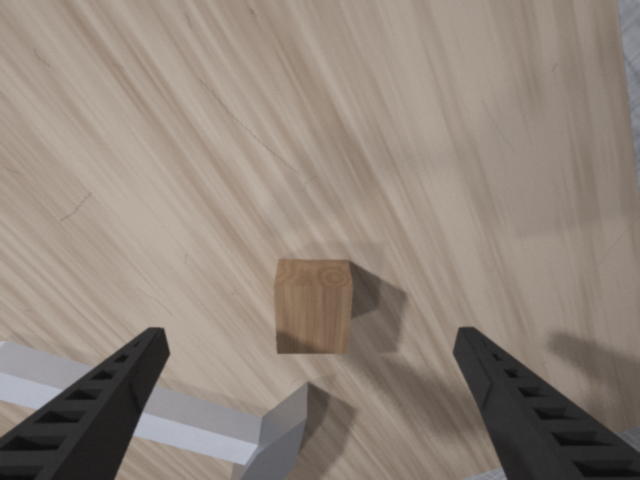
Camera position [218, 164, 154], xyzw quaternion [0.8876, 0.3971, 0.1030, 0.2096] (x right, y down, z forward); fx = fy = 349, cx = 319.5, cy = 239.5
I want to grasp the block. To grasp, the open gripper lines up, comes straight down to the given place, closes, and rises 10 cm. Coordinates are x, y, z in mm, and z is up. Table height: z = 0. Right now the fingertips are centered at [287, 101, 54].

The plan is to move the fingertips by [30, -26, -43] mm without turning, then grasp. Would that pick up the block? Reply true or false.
true

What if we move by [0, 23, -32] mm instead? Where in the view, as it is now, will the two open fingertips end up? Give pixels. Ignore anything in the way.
[228, 261] and [474, 261]

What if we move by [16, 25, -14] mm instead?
[252, 305] and [515, 305]
